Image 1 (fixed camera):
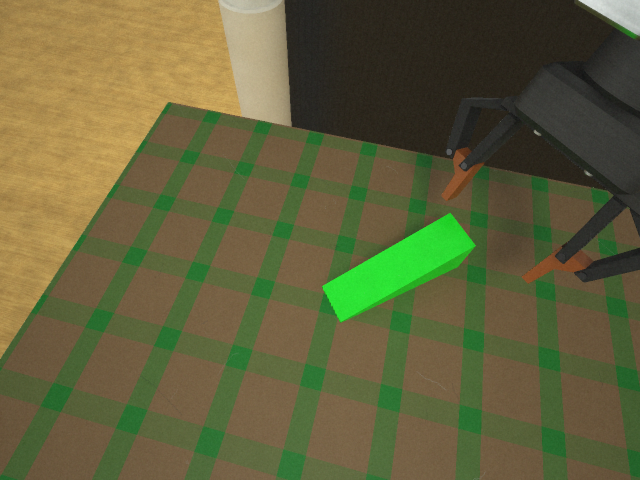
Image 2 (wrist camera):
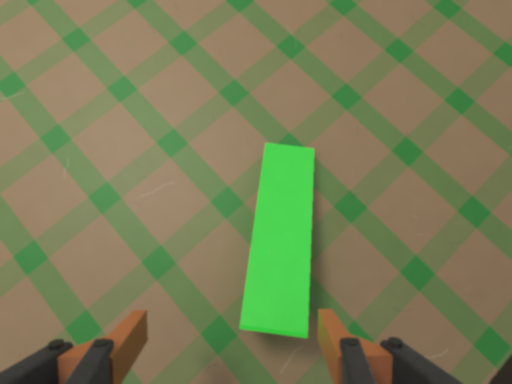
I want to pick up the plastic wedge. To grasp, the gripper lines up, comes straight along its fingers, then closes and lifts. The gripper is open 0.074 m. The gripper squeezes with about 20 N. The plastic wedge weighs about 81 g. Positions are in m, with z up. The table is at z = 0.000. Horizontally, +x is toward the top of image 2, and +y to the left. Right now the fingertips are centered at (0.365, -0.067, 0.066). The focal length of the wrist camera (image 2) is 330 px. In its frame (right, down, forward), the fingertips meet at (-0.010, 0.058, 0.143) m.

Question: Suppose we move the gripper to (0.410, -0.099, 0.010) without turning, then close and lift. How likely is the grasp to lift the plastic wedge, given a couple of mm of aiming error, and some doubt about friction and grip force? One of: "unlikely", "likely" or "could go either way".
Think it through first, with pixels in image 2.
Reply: Open fingertips: (232, 236) and (348, 236)
Their height above the table: 0.010 m
Way in: clear.
The fingers overlap it by 0.024 m from their tips.
Width at the pads: 0.036 m
Once gripped, the pads press on it about 5° from head-on.
Weight: about 81 g
Center of mass: (278, 253)
The pads can hold that.
Answer: likely
